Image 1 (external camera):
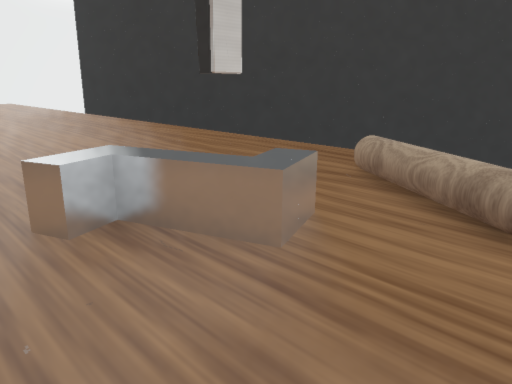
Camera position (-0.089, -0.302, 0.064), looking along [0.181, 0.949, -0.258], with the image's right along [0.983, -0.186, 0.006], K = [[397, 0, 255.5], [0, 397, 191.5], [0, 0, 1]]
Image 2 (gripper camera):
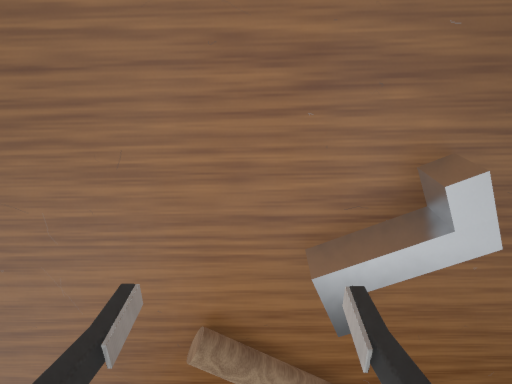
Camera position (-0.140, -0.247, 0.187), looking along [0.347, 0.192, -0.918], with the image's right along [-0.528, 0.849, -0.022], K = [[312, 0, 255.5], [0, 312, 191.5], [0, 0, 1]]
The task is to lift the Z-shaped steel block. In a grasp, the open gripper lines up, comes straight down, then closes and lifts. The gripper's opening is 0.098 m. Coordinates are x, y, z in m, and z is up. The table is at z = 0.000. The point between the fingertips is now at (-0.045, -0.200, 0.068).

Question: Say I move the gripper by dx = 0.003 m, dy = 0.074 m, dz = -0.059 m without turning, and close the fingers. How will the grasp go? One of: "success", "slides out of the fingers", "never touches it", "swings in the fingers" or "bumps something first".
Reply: swings in the fingers

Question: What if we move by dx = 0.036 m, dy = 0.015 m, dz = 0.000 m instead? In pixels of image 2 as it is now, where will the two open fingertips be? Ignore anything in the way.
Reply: (141, 350) and (323, 353)

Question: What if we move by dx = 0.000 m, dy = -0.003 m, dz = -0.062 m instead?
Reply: (171, 227) and (317, 228)

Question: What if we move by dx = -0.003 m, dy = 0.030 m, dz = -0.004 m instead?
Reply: (199, 309) and (392, 311)

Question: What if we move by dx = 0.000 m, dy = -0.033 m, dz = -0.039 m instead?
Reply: (114, 222) and (281, 223)
